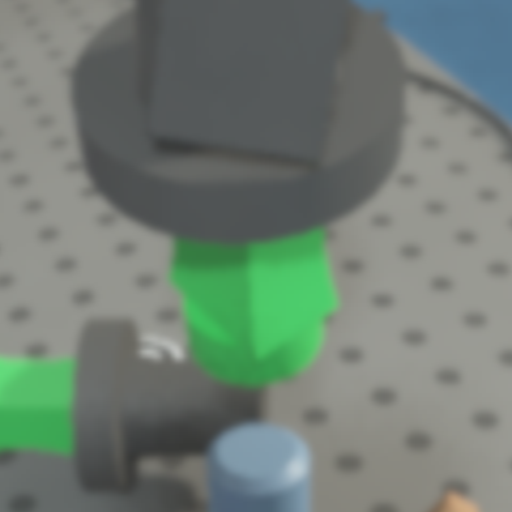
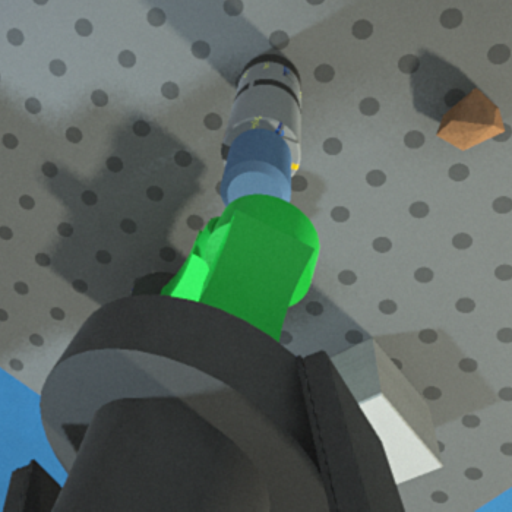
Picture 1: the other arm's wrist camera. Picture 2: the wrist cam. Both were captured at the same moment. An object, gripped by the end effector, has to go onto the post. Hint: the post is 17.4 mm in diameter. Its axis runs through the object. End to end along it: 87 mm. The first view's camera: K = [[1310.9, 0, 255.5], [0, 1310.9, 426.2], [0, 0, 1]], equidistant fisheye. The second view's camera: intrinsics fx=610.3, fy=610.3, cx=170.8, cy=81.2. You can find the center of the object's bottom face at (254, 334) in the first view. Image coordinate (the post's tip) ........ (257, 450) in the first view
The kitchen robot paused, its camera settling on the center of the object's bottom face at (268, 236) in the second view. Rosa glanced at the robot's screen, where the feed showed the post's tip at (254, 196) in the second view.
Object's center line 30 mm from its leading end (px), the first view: (245, 197)
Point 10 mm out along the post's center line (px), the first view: (254, 403)
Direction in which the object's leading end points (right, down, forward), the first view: [0.04, 0.59, 0.80]
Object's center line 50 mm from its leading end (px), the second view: (182, 452)
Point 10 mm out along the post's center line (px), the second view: (251, 217)
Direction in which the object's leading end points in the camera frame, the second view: [0.38, -0.41, 0.83]
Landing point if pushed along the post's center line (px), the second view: (272, 189)
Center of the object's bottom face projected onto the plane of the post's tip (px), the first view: (259, 431)
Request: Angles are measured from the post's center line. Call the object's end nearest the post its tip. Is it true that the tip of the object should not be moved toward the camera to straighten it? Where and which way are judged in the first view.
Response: No
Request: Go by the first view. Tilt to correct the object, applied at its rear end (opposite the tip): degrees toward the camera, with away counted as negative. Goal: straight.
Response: -13°
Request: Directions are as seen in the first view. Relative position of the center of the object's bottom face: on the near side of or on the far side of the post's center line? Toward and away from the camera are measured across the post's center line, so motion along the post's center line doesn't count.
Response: Far side
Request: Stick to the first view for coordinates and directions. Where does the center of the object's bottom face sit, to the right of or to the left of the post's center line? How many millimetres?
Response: Right, 1 mm
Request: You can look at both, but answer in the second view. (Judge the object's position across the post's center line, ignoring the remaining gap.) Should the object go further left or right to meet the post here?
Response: left
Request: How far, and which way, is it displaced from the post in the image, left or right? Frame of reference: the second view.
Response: 4 mm right
